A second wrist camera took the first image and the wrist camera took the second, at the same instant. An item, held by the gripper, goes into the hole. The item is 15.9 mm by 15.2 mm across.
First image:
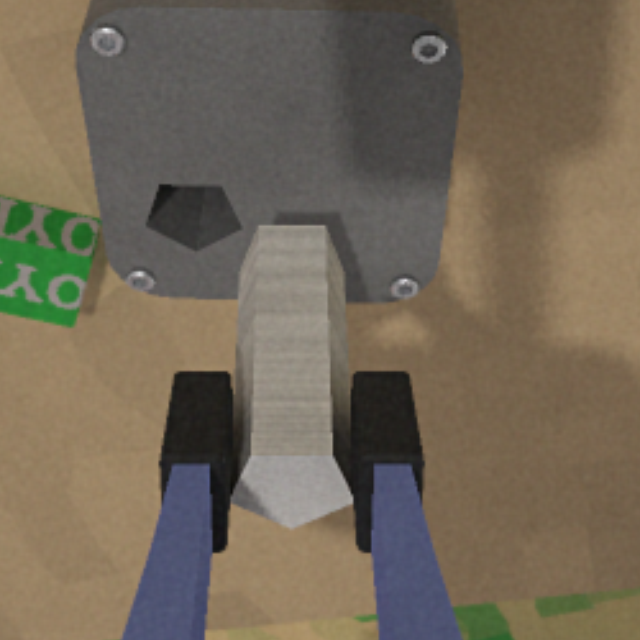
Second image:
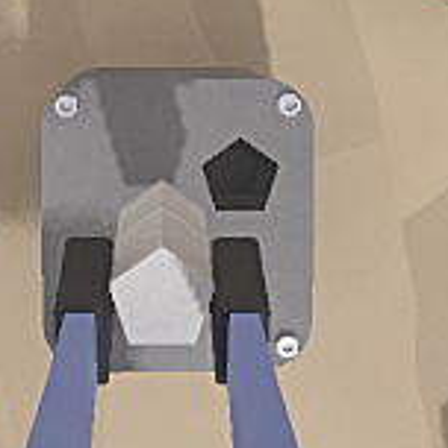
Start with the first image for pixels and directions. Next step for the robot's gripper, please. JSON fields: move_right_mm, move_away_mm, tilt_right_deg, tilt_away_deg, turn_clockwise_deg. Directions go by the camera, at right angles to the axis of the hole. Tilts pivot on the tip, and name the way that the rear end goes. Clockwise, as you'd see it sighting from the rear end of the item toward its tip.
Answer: {"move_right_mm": -16.2, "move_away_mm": 7.7, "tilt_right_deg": -2, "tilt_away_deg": 4, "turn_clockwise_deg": 0}
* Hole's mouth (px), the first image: [193, 216]
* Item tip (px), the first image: [291, 258]
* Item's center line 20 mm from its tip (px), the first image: [291, 357]
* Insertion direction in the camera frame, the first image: [0.04, -0.68, 0.73]
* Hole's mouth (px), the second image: [240, 177]
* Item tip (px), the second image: [162, 221]
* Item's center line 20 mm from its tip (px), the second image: [162, 254]
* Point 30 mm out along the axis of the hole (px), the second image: [260, 206]
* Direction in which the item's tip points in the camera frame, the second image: [0.00, -0.13, 0.99]
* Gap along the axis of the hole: 14.6 mm
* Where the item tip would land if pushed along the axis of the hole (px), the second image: [159, 206]
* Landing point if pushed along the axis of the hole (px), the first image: [295, 192]
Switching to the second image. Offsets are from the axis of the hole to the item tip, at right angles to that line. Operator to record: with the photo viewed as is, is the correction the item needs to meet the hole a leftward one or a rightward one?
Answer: Rightward
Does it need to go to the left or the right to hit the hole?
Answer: right
